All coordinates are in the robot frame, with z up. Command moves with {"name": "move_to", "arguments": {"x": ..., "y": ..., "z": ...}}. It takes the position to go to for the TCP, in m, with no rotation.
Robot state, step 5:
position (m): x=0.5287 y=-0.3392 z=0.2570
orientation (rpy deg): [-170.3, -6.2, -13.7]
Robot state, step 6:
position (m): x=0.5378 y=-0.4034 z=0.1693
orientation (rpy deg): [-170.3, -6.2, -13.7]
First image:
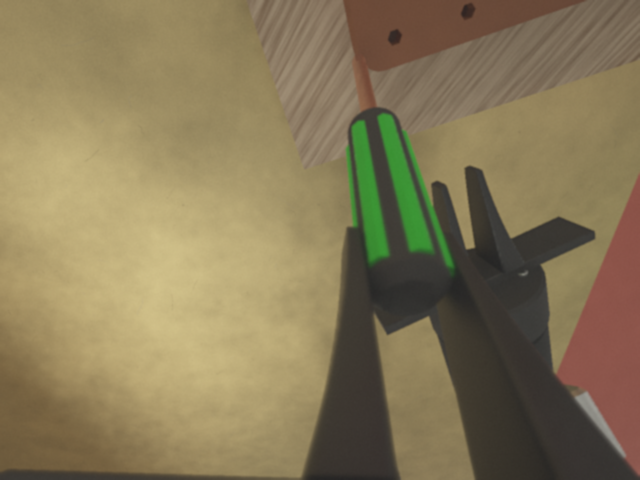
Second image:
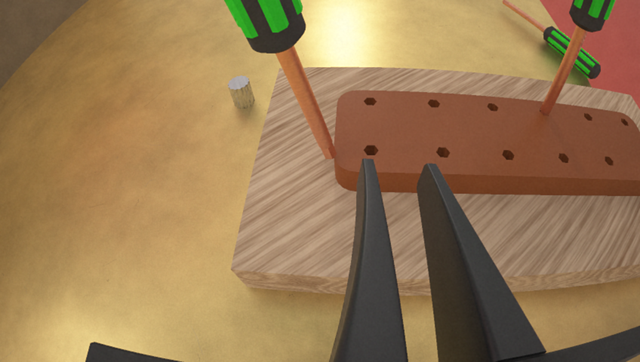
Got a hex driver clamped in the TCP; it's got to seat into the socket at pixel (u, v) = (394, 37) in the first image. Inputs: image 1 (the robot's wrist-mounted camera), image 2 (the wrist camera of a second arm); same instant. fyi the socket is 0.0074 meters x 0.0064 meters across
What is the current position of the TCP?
x=0.5378 y=-0.4034 z=0.1693

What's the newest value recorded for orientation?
[-170.3, -6.2, -13.7]

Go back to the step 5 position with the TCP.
{"name": "move_to", "arguments": {"x": 0.5287, "y": -0.3392, "z": 0.2570}}
